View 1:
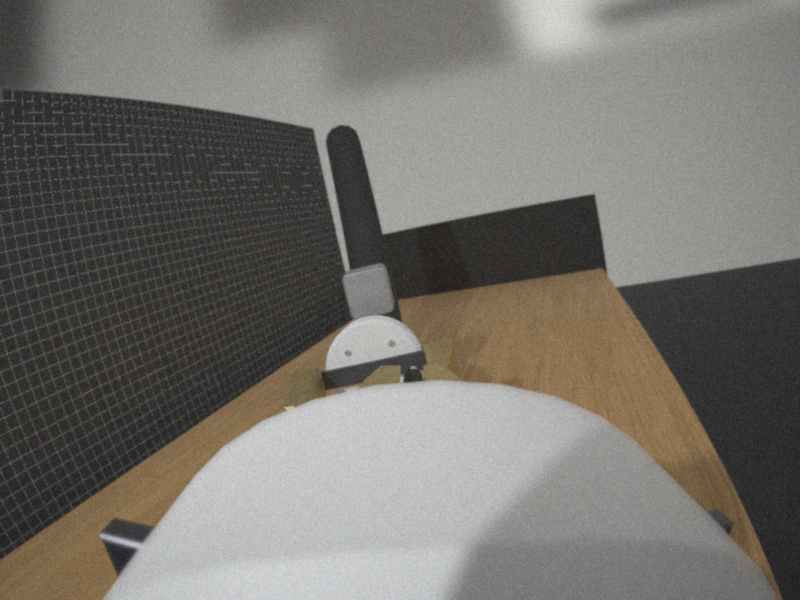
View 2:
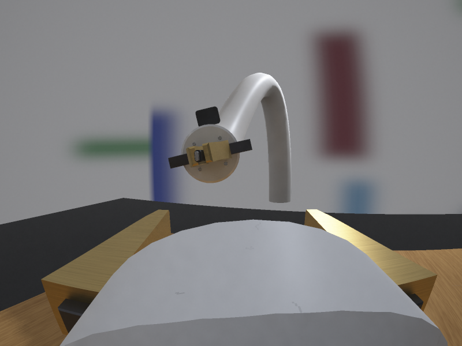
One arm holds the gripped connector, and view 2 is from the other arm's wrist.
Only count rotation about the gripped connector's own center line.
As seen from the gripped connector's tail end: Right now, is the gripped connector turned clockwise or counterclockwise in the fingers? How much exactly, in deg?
Counterclockwise, 8 deg
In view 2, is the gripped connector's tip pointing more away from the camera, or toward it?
Toward
